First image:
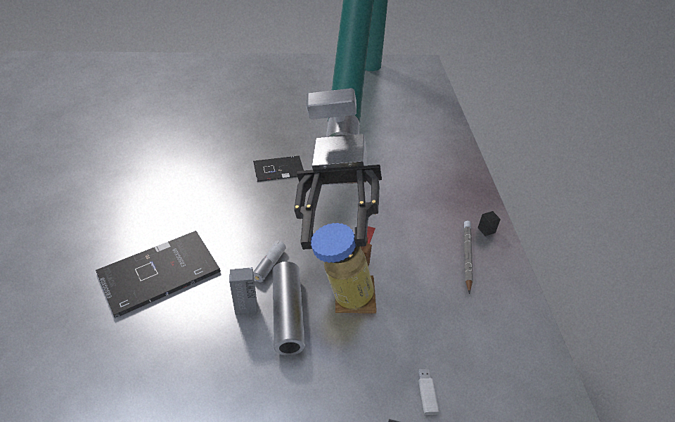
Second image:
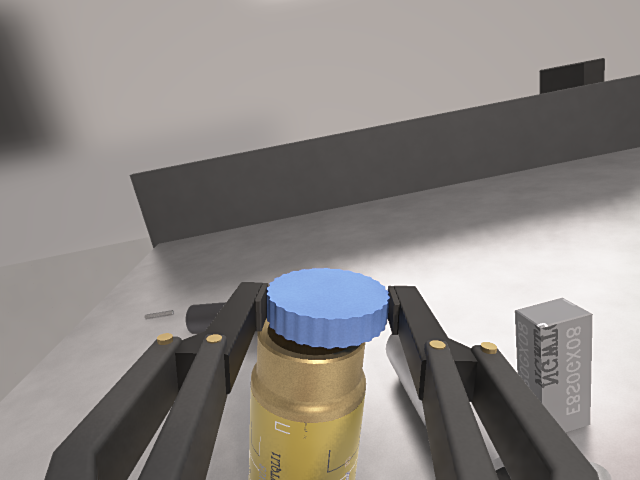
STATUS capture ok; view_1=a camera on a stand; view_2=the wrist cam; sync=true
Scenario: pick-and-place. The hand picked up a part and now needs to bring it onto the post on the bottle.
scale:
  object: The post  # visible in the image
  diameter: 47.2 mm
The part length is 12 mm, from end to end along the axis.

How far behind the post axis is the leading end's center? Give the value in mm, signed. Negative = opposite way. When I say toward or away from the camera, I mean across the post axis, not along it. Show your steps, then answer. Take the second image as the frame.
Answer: The second image: leading end at [326, 315], post at [312, 330]
The first image: leading end at [334, 245], post at [340, 248]
Let g be the gap along the axis, d the offset away from the second image's camera, and s the offset to the right in the second image
s ≈ 6.0 mm
In the second image it looks 6.6 mm out along the axis: 0.87 g + 0.49 d - 0.01 s = 6.6
In the first image it looks 5.4 mm out along the axis: 0.69 g - 0.7 d + 0.21 s = 5.4
Solving: g = 7.1 mm, d = 1.0 mm
=> 1.0
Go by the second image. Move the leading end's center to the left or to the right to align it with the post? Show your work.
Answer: Leading end at [326, 315], post at [312, 330]
Gap along the axis ≈ 7.1 mm
Pushed straight on, it lands at [325, 330]
Its miss has a component of 13.6 px to the right
Scale that way ≈ 2.28 px/mm
Offset = 13.6 / 2.28 = 6.0 mm
=> Left
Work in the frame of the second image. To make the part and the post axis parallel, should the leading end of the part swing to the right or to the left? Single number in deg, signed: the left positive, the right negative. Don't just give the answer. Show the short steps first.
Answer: Leading end at [326, 315]
10 mm back along its center line: [327, 294]
If it were straight, that would be at [328, 294]
The difference has a component of 0.7 px to the left
At about 2.34 px/mm, that's 0.7 / 2.34 = 0.3 mm
Its back end leans asin(0.3 / 10) = 2° that way, so its leading end points to the right
=> 2
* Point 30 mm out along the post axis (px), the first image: [335, 231]
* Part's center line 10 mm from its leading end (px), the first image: [332, 240]
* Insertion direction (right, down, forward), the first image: [0.21, 0.71, 0.67]
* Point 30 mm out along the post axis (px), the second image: [316, 266]
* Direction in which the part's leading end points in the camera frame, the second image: [-0.04, 0.96, 0.29]
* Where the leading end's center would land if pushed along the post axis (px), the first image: [335, 249]
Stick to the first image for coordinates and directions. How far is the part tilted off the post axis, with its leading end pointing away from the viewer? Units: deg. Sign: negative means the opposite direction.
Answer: 0
